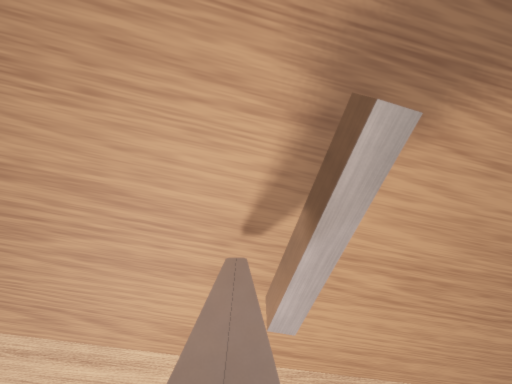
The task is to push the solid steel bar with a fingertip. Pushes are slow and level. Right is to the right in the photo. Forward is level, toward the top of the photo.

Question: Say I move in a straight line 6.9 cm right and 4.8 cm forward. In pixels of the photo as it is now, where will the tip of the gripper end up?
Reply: [355, 195]

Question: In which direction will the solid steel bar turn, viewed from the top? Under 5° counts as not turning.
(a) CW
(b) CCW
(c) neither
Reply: a

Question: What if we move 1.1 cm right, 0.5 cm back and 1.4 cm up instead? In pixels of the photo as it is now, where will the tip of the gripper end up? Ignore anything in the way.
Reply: [253, 283]

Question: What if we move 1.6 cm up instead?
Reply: [234, 279]

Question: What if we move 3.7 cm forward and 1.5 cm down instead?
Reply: [235, 200]

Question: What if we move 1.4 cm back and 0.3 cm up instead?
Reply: [237, 279]

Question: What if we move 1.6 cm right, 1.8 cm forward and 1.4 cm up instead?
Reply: [262, 254]
